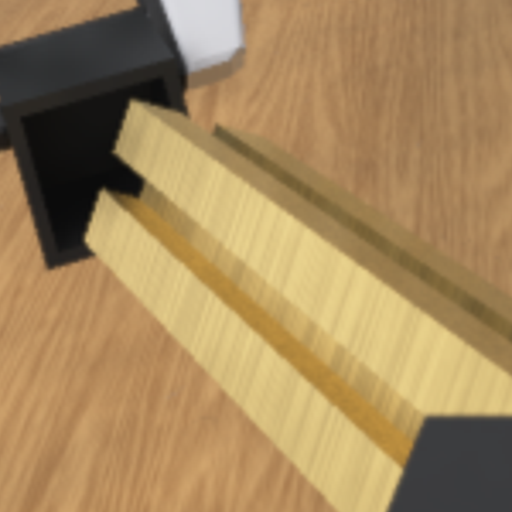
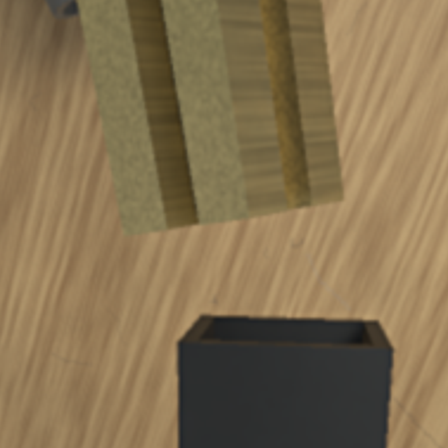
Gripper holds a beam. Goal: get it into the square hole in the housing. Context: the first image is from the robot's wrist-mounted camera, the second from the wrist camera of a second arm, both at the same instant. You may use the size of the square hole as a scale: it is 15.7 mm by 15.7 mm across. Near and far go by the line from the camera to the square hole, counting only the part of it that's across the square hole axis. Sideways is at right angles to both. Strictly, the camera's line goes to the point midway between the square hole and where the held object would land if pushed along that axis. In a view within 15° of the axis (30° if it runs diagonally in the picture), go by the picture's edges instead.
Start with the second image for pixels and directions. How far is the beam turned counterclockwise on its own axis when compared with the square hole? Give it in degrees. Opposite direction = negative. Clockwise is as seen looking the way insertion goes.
-34

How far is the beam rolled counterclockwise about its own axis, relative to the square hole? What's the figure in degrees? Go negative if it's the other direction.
-34

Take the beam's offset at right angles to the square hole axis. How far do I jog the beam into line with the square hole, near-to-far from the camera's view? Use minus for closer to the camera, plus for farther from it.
-0.9 mm

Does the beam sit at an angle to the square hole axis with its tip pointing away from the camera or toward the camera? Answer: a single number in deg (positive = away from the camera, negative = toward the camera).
0

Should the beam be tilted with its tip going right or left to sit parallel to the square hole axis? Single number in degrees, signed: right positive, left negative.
-10

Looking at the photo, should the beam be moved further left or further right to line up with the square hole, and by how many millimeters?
Further right, 5.2 mm
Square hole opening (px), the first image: (110, 164)
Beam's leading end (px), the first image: (175, 188)
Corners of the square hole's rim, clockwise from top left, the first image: (19, 117), (163, 75), (198, 211), (57, 252)
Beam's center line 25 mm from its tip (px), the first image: (271, 267)
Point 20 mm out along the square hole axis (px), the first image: (138, 231)
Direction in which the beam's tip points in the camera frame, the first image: [-0.30, -0.14, 0.95]
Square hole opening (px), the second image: (287, 330)
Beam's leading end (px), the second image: (235, 218)
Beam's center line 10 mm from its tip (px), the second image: (217, 102)
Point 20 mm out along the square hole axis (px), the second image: (294, 103)
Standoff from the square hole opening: 10.1 mm
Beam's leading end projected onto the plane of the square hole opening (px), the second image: (234, 327)
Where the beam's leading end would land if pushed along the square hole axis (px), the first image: (159, 157)

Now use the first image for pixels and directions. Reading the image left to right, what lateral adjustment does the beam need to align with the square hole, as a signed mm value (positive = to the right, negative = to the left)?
-5.1 mm
